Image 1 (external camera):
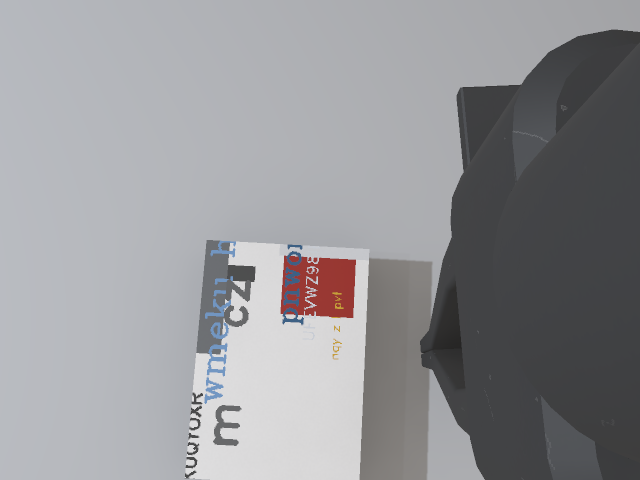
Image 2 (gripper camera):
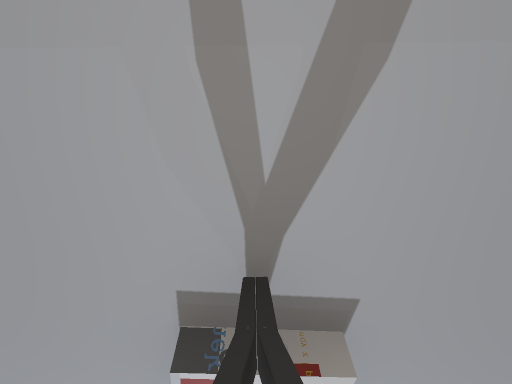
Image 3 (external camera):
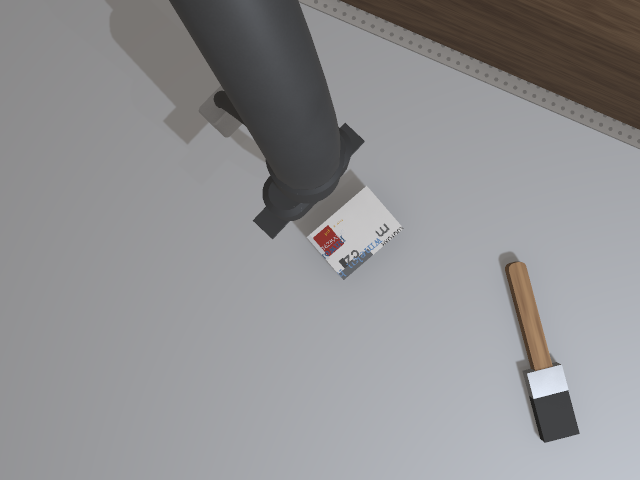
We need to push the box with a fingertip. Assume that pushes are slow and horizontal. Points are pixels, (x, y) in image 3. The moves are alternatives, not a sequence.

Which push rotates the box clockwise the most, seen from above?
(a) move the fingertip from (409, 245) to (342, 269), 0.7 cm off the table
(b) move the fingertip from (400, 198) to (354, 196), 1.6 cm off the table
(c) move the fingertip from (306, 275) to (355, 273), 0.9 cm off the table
(a)

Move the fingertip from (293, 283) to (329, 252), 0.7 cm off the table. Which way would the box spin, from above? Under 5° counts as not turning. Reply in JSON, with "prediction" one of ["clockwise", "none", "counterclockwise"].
{"prediction": "none"}

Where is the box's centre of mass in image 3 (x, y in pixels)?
(354, 233)
